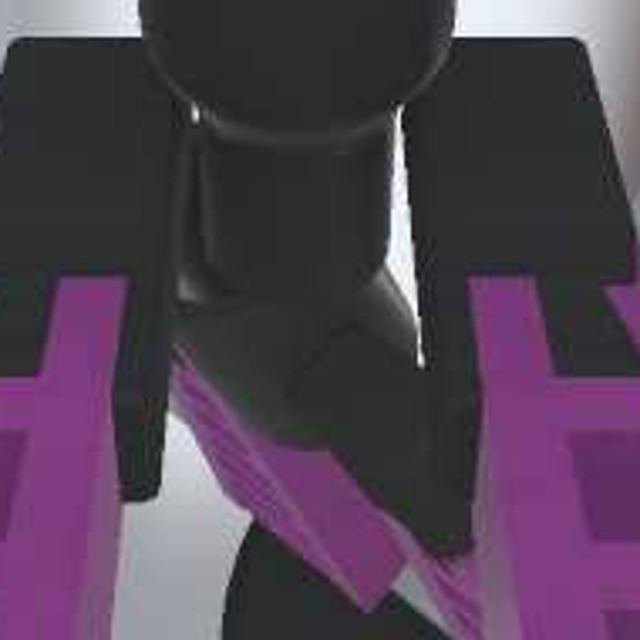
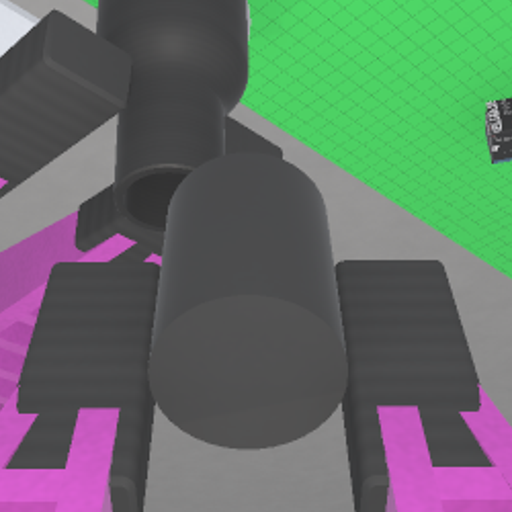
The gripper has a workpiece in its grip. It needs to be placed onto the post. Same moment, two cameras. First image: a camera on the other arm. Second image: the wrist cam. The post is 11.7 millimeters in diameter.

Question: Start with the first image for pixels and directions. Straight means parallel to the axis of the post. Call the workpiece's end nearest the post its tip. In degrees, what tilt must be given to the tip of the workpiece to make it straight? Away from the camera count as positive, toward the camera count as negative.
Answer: +16°
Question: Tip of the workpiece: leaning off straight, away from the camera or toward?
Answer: Toward
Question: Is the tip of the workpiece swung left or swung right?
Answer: It's swung left.
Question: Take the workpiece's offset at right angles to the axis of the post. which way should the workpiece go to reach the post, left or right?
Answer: right
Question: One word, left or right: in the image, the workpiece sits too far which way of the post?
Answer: left
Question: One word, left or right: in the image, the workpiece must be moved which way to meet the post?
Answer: right
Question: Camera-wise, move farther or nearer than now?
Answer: Nearer
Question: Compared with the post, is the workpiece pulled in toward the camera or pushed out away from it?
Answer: Pushed out
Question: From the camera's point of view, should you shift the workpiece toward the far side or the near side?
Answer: The near side
